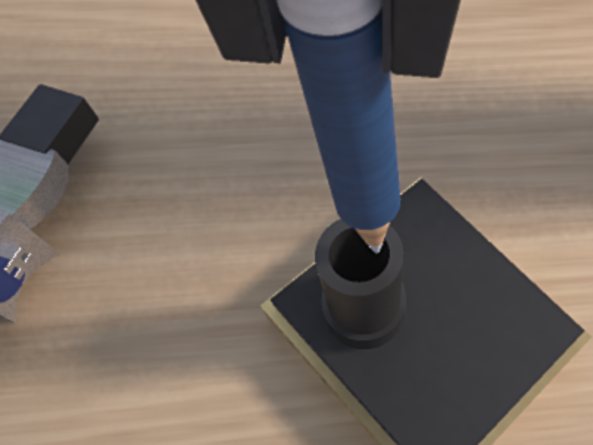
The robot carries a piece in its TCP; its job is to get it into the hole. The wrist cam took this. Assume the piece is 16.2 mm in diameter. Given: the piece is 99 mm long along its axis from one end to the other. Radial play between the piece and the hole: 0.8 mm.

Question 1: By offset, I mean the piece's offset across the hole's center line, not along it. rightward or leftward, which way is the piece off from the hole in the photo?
rightward
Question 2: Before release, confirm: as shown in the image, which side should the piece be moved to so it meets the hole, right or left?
Left
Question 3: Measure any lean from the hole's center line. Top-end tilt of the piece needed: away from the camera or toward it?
The top end needs tilting 2° toward the camera.
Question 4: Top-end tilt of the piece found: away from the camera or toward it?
The top end is tilted 2° away from the camera.
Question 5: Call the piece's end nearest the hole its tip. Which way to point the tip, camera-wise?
Away from the camera.
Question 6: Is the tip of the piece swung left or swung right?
It's swung right.
